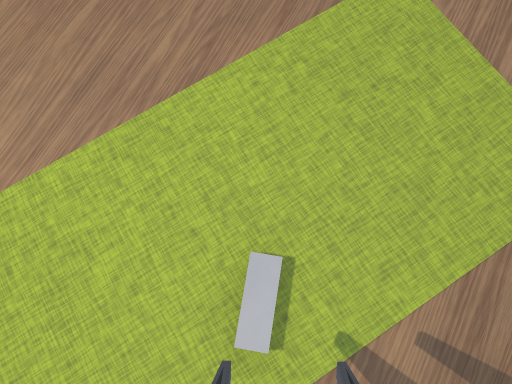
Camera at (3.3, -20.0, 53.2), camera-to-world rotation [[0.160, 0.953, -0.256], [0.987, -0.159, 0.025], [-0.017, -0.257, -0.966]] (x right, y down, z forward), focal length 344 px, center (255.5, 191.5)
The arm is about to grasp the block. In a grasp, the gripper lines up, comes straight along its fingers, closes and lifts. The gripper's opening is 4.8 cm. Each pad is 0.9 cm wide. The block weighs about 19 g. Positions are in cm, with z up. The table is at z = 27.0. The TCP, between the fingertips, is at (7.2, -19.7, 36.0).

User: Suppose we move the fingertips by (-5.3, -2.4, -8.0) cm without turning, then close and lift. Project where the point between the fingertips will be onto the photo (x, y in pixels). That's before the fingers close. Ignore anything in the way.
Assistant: (230, 268)

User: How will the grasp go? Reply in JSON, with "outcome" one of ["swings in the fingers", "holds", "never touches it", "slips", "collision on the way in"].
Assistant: {"outcome": "collision on the way in"}

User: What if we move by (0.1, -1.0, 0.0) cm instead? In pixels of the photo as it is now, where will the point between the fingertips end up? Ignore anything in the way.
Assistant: (261, 374)

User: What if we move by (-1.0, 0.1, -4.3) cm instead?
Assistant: (278, 332)
